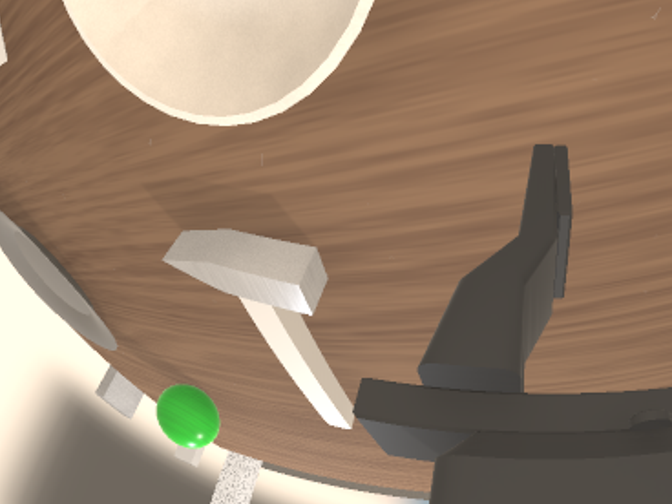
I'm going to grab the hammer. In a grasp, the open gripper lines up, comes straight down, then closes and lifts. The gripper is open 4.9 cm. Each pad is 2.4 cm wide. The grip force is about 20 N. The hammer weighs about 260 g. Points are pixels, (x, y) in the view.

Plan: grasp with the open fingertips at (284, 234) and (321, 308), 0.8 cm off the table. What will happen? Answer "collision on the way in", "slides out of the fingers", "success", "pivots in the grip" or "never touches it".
success
